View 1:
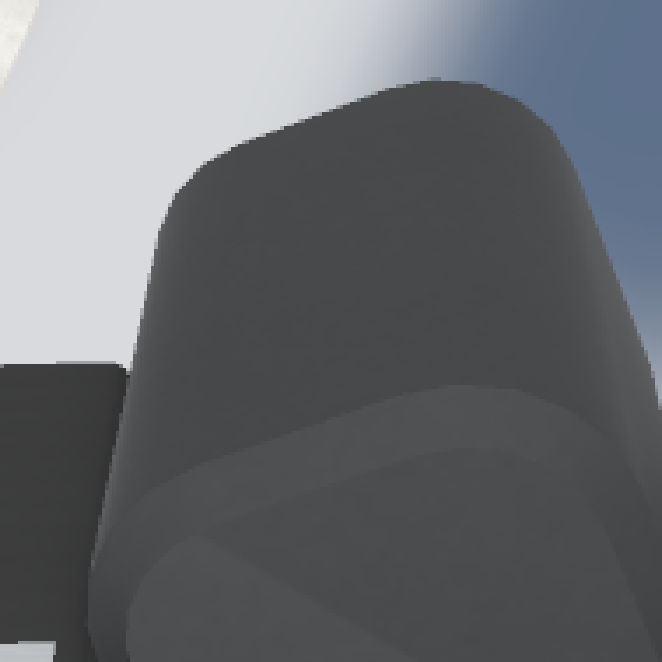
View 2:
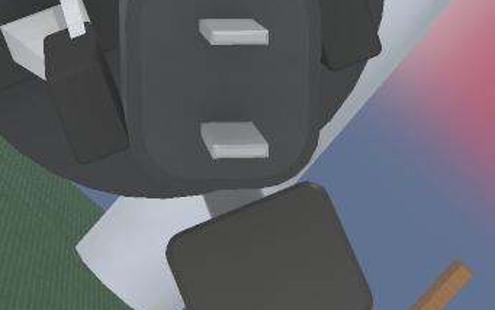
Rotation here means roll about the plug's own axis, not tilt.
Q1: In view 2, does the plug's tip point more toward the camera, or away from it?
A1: toward

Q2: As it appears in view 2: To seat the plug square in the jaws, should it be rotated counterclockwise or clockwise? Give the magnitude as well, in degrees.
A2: 20° counterclockwise

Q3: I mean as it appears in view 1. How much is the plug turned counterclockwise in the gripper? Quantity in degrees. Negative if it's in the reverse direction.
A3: 20

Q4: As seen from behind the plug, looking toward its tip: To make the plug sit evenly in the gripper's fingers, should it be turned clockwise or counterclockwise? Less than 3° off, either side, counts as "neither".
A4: clockwise

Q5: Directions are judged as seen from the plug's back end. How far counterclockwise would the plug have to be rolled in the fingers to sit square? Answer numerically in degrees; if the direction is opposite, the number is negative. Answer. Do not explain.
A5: -20
